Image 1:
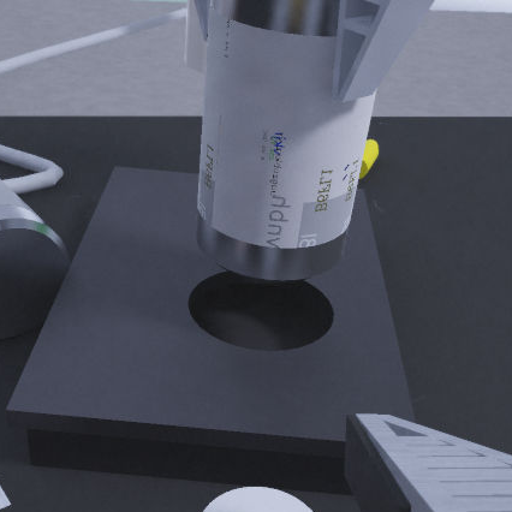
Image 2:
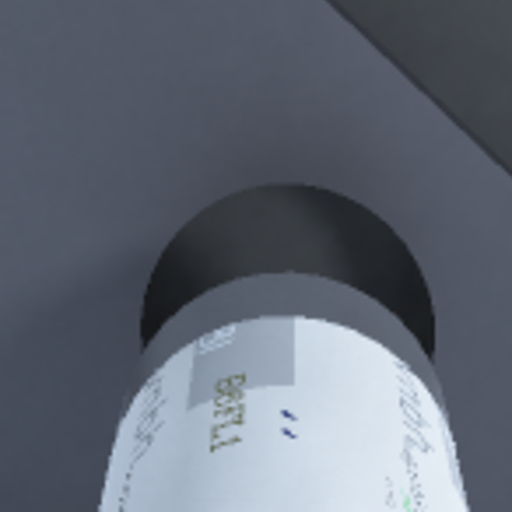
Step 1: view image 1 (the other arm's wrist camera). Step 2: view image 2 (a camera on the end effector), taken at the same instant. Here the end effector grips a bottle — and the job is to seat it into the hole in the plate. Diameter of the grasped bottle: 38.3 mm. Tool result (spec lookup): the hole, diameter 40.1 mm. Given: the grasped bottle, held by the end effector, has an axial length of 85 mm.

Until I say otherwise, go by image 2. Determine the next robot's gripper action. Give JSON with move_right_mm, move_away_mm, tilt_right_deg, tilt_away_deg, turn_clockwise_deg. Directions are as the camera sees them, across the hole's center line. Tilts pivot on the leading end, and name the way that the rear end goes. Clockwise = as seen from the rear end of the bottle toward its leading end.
{"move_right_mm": 0.0, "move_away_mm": 0.1, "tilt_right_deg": -2, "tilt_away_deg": -1, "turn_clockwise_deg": 0}
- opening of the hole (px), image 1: [261, 306]
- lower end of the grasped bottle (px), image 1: [268, 245]
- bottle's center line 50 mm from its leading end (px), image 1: [294, 49]
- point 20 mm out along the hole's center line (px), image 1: [268, 242]
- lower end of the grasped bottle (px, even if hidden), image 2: [284, 424]
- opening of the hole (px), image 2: [287, 331]
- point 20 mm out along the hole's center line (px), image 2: [283, 430]
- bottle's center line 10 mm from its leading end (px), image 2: [284, 486]
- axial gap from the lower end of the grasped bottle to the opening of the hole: 19.0 mm
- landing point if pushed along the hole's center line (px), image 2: [287, 331]
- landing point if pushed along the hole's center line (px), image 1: [261, 306]

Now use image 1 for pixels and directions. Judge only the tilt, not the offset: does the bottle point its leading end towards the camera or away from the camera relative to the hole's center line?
away
